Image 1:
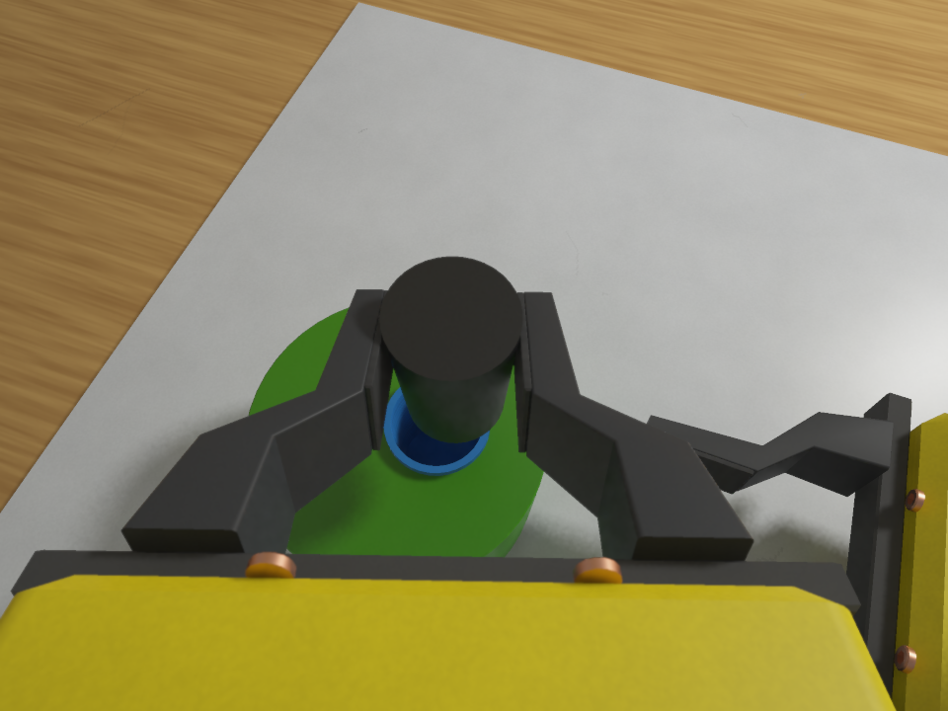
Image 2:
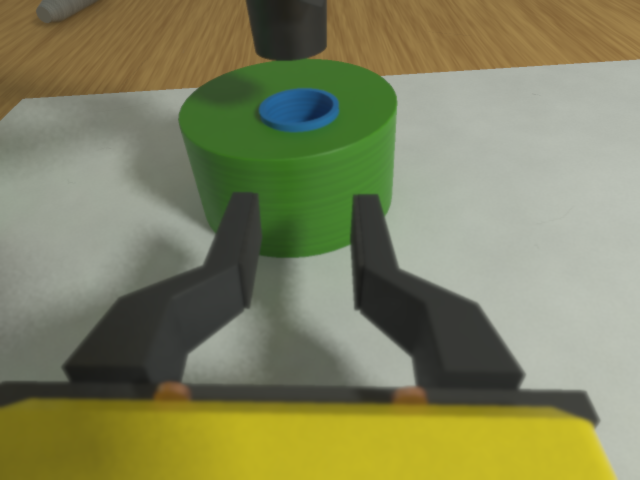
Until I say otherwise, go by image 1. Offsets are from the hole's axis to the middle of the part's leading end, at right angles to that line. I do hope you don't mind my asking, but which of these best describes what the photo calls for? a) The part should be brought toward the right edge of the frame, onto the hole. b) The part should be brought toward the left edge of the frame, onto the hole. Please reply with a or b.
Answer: b
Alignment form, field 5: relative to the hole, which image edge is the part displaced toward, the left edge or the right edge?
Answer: Right edge
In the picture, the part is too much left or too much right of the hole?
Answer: Too much right
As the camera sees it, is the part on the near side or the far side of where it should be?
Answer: the near side
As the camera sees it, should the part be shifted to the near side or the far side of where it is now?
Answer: the far side
